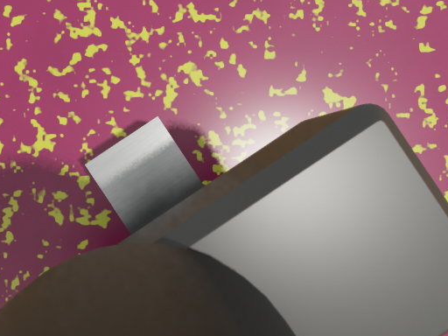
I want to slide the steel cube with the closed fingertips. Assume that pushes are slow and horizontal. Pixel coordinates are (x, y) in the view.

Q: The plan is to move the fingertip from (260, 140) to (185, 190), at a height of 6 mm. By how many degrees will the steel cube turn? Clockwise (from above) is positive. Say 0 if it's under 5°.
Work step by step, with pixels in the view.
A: In the view, it goes mostly left.
The center of mass is at (148, 174).
The push's line passes below the center of mass.
Pushing left, below the center of mass, turns it clockwise.
Answer: 33
